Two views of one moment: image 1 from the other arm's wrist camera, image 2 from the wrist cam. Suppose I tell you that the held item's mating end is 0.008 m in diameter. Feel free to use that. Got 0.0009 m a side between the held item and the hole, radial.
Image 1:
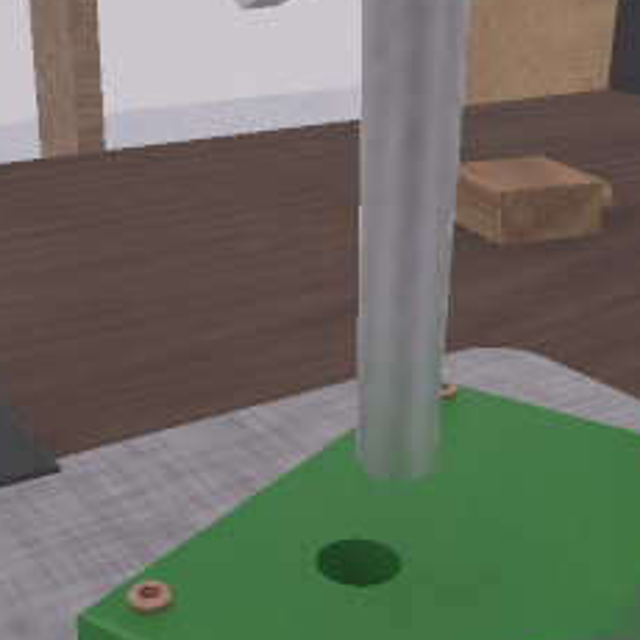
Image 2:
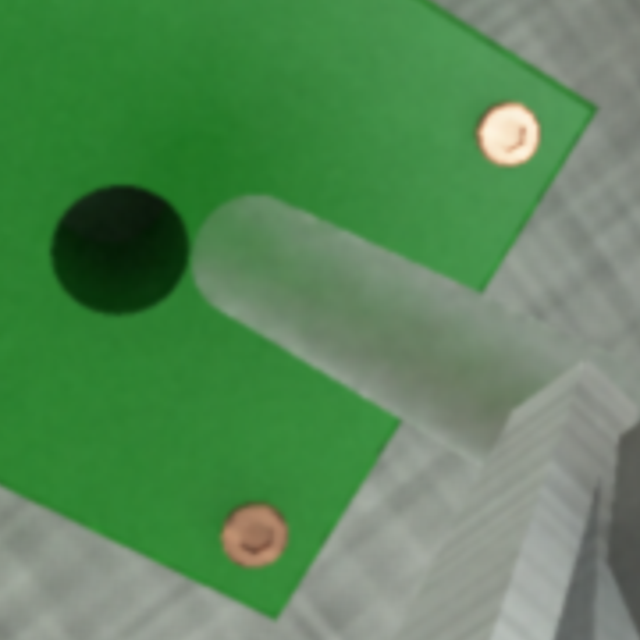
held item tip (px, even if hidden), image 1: (396, 459)
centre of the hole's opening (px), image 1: (358, 561)
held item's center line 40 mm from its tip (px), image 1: (412, 96)
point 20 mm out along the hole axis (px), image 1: (364, 400)
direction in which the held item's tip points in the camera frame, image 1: [0.04, 0.77, 0.64]
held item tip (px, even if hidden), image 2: (245, 252)
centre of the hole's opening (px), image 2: (120, 250)
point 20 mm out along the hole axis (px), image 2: (132, 316)
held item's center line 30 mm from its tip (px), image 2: (466, 369)
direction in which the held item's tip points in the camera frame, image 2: [-0.59, -0.15, 0.80]
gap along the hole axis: 16.9 mm
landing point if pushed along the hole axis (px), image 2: (223, 204)
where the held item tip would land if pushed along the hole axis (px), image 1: (389, 600)
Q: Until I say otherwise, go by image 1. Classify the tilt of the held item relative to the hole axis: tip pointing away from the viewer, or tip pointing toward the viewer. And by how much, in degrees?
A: away, 17.3°
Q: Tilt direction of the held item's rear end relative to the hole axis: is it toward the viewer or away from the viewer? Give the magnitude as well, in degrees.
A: toward, 17.3°
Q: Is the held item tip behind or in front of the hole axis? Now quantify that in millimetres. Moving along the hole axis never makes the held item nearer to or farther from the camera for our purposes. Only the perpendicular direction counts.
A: in front, 7.1 mm
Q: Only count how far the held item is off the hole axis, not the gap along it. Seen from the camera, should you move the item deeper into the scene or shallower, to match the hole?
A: Deeper
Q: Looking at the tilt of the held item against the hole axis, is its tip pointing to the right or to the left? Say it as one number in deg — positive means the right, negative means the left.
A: 0.5
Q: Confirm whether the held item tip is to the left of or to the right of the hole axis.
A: right
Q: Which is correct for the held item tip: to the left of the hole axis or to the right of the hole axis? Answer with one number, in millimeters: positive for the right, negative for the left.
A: 3.5
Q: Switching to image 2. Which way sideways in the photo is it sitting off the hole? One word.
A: right
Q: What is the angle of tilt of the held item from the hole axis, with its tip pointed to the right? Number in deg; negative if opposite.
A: -17.2
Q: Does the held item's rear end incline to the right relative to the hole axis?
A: yes
